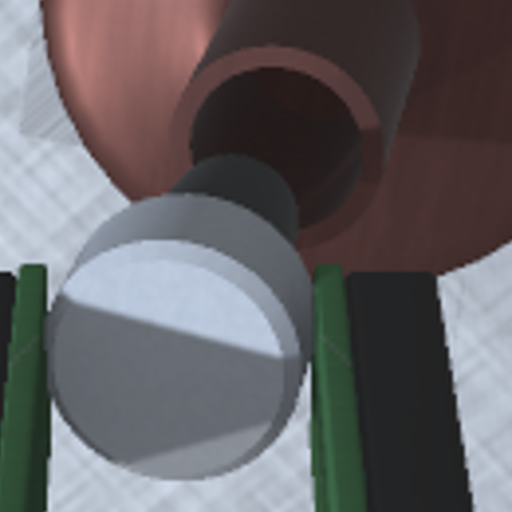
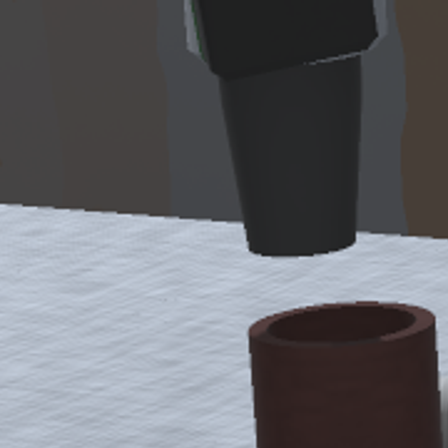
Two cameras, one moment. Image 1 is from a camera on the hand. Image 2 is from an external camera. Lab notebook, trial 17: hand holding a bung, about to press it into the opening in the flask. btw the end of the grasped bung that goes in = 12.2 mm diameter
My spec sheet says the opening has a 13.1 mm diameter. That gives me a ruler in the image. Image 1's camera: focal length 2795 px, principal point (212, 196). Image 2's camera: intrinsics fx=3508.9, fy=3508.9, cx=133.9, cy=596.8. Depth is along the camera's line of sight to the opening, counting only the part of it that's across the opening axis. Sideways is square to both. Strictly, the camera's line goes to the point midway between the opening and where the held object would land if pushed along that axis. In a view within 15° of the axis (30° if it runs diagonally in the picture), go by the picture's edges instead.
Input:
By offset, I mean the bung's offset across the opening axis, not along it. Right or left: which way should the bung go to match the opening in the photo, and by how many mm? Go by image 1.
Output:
Right, 1.0 mm

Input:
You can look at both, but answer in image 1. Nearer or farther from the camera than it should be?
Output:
farther

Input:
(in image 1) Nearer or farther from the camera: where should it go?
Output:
nearer
